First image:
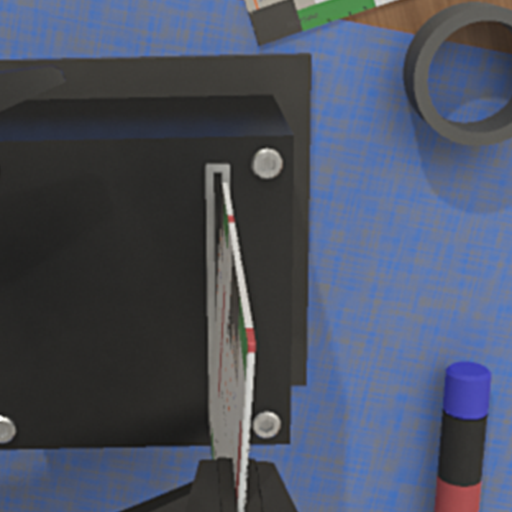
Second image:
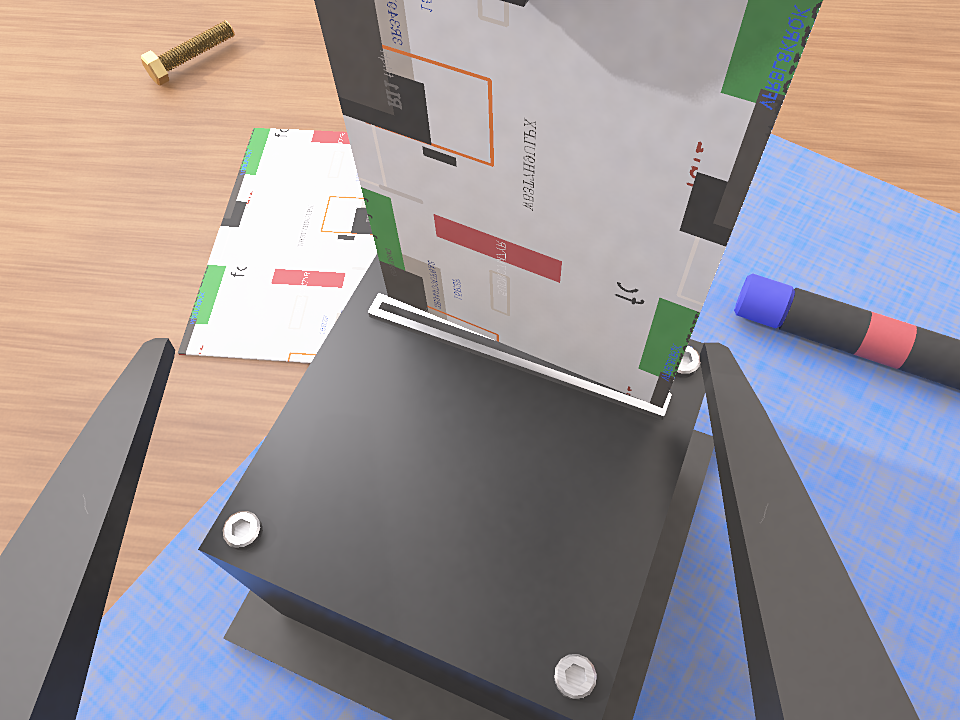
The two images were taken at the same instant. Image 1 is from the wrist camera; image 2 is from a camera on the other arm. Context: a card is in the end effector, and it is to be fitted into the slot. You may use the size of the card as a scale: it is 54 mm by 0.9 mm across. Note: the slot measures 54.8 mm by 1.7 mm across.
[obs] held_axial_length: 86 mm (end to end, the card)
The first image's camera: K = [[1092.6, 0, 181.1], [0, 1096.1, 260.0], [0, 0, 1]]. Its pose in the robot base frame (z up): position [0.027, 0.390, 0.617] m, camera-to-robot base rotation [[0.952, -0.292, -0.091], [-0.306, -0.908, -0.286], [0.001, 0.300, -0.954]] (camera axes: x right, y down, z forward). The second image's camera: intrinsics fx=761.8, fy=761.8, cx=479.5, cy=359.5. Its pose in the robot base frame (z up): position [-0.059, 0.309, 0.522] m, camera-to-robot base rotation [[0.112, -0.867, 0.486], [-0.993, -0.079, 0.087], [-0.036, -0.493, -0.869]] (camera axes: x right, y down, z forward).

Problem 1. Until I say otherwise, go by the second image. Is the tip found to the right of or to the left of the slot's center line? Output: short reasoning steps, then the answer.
Tip at (519, 348), slot at (513, 351)
Gap along the axis ≈ 2.3 mm
Pushed straight in, it lands at (519, 354)
Its miss has a component of 5.8 px to the right
Scale that way ≈ 5.49 px/mm
Offset = 5.8 / 5.49 = 1.1 mm
Answer: Right

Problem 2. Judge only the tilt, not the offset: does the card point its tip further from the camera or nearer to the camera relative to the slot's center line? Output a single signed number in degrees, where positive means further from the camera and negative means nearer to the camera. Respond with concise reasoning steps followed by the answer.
If it were straight, the card would be seen about 30° from end-on
It's seen about 30° from end-on
Its rear end leans 30 - 30 = 0°
Answer: 0

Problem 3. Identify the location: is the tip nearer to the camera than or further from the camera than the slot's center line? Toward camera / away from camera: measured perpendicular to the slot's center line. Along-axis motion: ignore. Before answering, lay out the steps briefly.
The second image: tip at (519, 348), slot at (513, 351)
The first image: tip at (218, 309), slot at (219, 300)
Let g be the gap along the axis, d the offset away from the second image's camera, and s the offset to the right in the second image
s ≈ 1.1 mm
In the second image it looks 0.5 mm out along the axis: 0.5 g + 0.86 d - 0.01 s = 0.5
In the first image it looks -0.4 mm across the axis (right is positive): 0.96 d + 0.28 s = -0.4
Solving: g = 2.3 mm, d = -0.7 mm
Answer: Nearer

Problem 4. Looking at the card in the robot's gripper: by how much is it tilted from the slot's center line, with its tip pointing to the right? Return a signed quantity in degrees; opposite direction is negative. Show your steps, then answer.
Tip at (519, 348)
50 mm back along its center line: (523, 141)
If it were straight, that would be at (523, 141)
The difference has a component of 0.0 px to the left
At about 8.19 px/mm, that's 0.0 / 8.19 = 0.0 mm
Its rear end leans asin(0.0 / 50) = 0° that way
Answer: 0

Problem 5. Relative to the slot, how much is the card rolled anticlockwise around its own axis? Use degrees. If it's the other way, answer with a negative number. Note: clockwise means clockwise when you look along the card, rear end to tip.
-3

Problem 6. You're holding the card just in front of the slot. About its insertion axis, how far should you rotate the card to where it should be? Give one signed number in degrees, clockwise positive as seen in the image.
-3°
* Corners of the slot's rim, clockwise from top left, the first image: (213, 174), (222, 174), (224, 417), (216, 417)
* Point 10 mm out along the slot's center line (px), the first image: (220, 317)
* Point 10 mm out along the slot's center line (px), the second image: (513, 322)
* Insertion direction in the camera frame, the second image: [0.04, 0.49, 0.87]
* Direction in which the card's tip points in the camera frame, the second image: [0.04, 0.49, 0.87]
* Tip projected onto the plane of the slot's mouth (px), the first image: (217, 306)

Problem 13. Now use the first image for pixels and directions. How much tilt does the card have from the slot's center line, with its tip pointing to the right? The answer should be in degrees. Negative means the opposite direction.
0
